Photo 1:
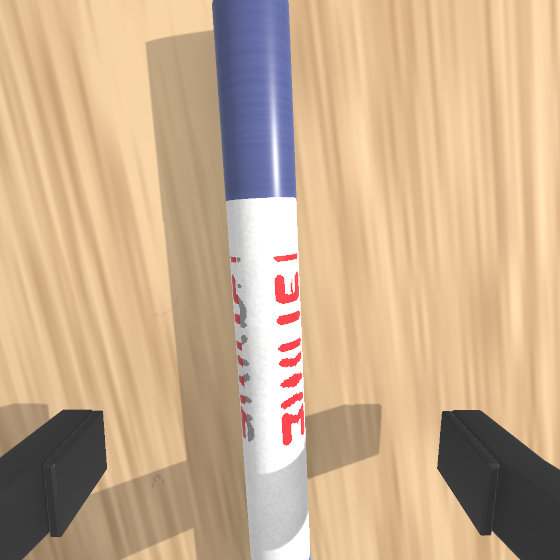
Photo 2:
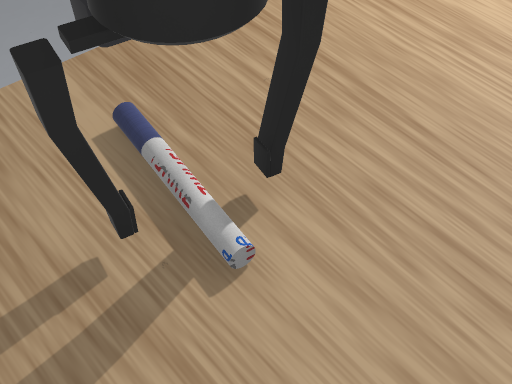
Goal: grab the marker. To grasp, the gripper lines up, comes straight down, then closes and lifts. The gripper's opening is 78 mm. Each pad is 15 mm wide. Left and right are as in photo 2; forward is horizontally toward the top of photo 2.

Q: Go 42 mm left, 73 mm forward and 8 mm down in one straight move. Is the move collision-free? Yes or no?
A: Yes
